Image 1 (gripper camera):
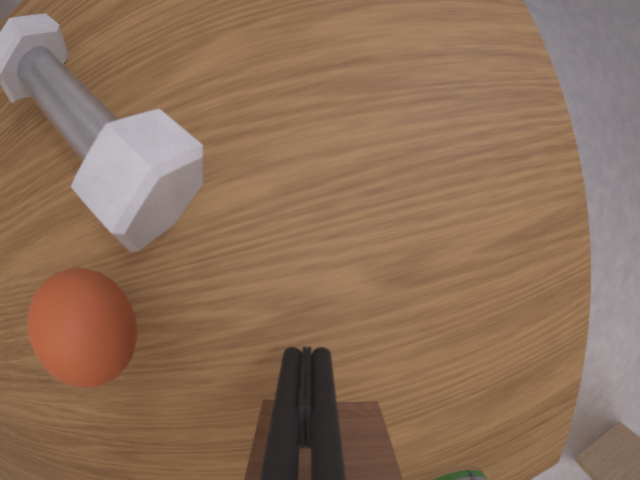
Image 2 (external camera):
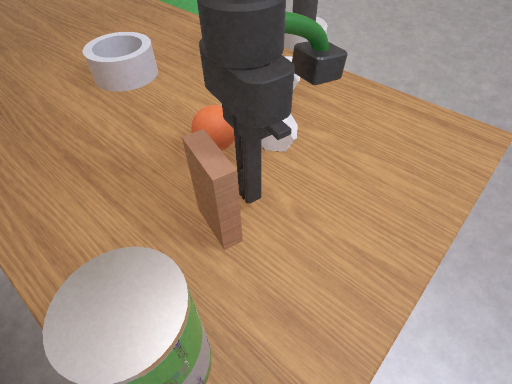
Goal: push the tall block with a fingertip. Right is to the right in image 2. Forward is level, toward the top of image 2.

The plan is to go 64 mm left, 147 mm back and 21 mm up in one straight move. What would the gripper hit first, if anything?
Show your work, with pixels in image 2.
Path of the gripper's tip: (250, 195) to (159, 330)
Height above the table: 14 mm to 35 mm
After 27 mm, a finger hits the tall block at (216, 146).
Answer: The tall block
